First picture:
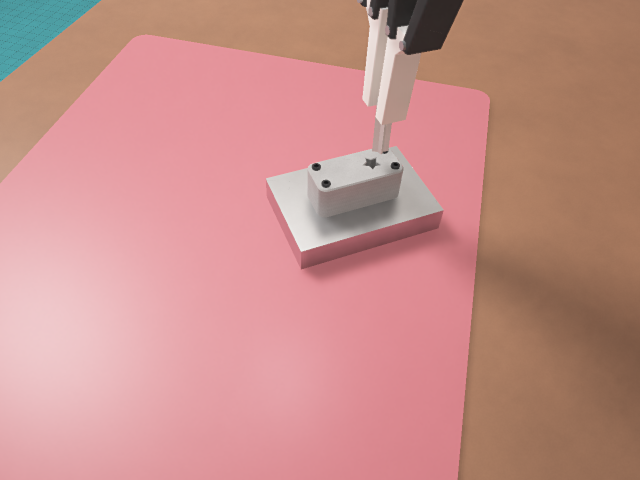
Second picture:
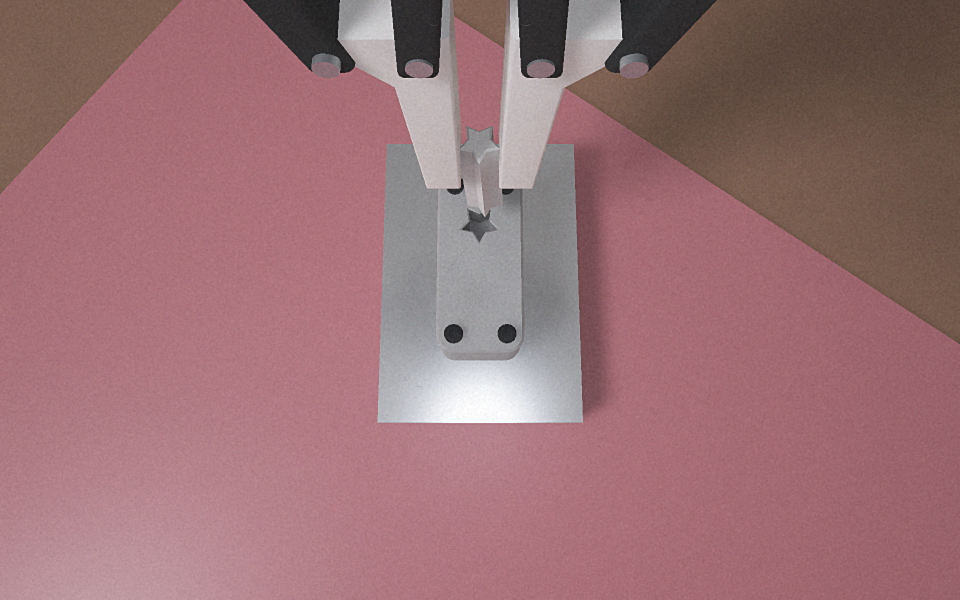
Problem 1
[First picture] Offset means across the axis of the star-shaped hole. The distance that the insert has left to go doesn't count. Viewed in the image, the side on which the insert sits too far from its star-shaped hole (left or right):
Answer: Right
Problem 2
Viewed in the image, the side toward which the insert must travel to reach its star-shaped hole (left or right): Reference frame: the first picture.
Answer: Left
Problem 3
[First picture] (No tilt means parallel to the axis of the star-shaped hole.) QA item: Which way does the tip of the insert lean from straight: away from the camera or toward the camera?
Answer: The tip leans 2° toward the camera.
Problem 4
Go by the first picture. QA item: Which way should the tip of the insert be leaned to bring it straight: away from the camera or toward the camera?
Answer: The tip should be leaned 2° away from the camera.
